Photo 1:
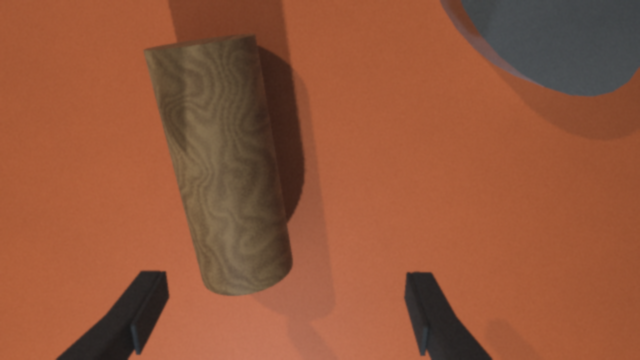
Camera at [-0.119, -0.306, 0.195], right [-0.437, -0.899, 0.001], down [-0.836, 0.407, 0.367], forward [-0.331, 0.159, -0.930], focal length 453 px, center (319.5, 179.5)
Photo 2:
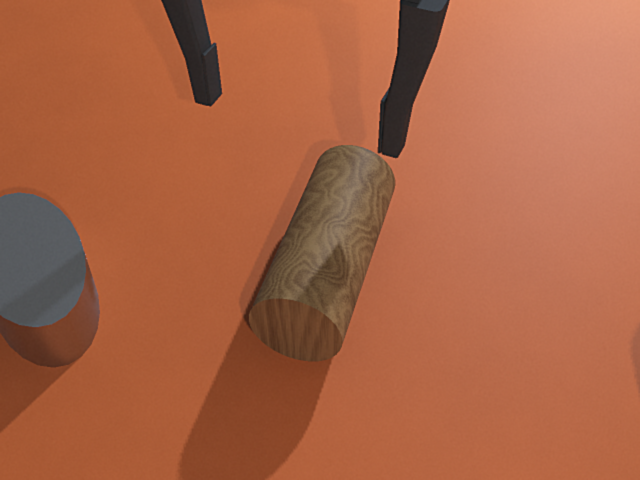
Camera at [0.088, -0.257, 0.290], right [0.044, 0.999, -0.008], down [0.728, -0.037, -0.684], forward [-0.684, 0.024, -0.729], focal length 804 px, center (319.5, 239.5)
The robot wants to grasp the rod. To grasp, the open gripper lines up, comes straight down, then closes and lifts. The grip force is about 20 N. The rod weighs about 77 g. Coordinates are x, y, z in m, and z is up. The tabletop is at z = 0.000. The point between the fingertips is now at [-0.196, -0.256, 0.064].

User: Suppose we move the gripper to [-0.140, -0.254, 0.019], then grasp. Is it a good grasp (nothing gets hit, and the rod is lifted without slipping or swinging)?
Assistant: Yes.

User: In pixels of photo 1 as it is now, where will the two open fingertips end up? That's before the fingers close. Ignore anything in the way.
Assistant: [120, 111] and [326, 113]
